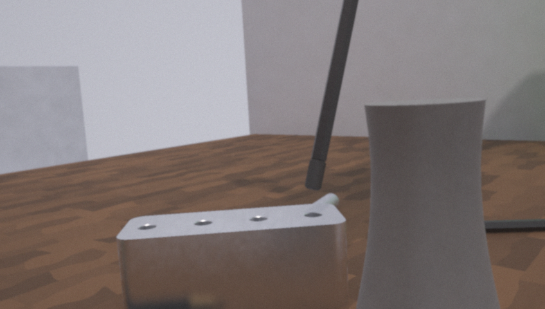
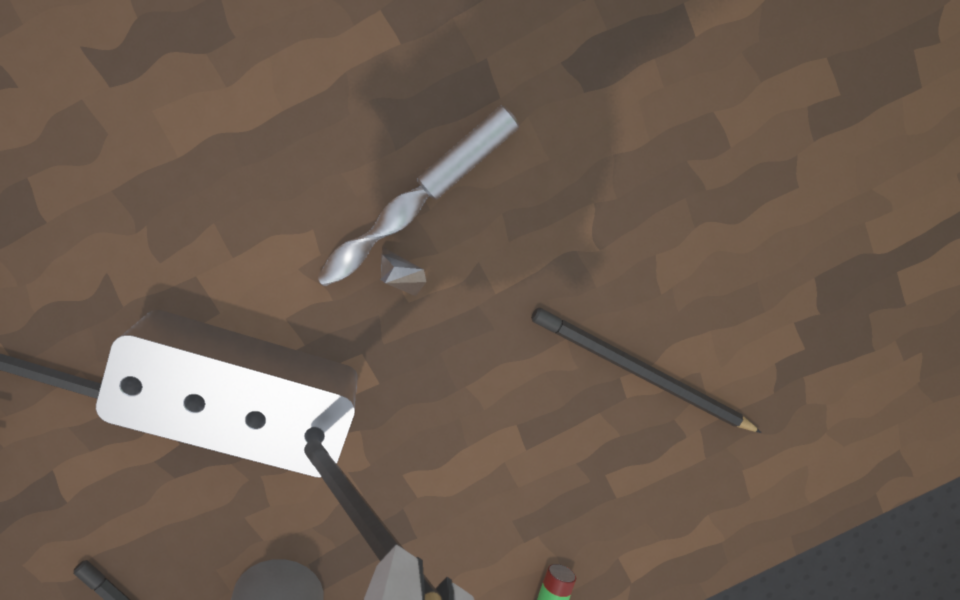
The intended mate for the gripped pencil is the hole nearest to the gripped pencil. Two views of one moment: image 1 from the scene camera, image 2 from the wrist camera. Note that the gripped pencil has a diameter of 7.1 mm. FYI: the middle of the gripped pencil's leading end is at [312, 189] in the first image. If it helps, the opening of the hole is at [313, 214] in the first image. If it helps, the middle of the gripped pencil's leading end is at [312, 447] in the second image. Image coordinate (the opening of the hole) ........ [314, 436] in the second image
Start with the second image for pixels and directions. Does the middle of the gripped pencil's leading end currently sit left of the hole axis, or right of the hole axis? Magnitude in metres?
0.0003 m right
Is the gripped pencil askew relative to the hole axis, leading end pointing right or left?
left
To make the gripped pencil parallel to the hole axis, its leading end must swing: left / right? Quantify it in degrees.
17° right
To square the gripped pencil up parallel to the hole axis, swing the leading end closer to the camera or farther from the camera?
closer
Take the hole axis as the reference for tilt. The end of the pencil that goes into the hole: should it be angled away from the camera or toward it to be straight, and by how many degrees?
Toward the camera, 11°
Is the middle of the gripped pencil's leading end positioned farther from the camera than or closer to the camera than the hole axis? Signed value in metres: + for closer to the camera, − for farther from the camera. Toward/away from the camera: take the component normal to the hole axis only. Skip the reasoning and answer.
0.0005
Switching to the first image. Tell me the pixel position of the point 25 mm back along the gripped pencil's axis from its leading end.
[324, 132]
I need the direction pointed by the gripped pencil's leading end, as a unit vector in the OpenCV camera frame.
[-0.21, 0.97, -0.11]
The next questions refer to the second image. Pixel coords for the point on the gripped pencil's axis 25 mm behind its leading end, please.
[329, 471]
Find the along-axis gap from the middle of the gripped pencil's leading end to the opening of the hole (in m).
0.0108
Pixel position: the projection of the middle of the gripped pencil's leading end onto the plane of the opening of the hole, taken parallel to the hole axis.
[315, 435]
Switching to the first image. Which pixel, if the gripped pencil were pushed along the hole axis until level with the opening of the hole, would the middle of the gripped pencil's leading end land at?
[313, 214]
